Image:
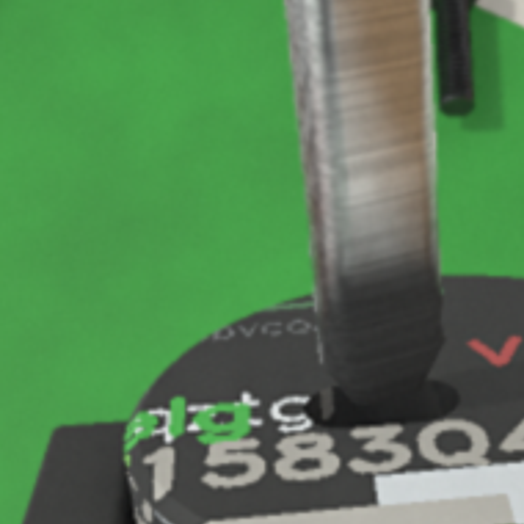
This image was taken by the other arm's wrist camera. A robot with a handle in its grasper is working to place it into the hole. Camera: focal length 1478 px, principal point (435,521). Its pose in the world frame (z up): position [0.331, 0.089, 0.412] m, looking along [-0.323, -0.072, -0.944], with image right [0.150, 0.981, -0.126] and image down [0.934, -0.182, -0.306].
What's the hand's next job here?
Twist the handle 22° clockwise, as seen from its tail end. Then push it straight in.
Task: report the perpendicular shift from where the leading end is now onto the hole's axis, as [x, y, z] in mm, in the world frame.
[0.2, -0.5, 0.2]
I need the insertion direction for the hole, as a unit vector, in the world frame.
[0.61, -0.15, -0.78]
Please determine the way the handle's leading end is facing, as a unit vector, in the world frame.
[0.61, -0.15, -0.78]
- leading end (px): (386,390)
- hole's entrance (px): (381,403)
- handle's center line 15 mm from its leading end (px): (374,228)
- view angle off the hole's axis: 62°
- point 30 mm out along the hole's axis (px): (355,58)
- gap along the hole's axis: 1.1 mm
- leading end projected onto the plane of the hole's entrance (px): (386,401)
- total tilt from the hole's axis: 0°
